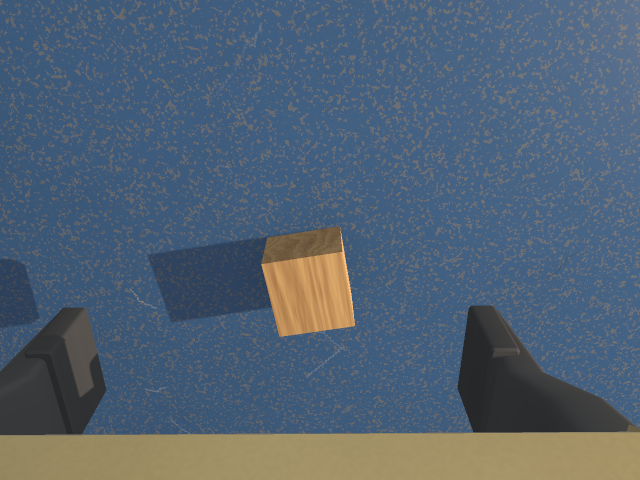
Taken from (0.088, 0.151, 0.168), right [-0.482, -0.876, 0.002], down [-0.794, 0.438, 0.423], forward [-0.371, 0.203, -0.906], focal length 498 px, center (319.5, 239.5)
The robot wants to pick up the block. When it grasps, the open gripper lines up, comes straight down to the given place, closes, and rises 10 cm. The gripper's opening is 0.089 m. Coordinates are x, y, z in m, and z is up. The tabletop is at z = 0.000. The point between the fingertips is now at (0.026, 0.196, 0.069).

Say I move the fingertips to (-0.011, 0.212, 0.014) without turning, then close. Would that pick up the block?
No.

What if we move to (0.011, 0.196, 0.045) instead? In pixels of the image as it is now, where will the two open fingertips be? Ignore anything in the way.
(164, 336) and (460, 335)

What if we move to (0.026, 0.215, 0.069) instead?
(37, 381) and (389, 379)
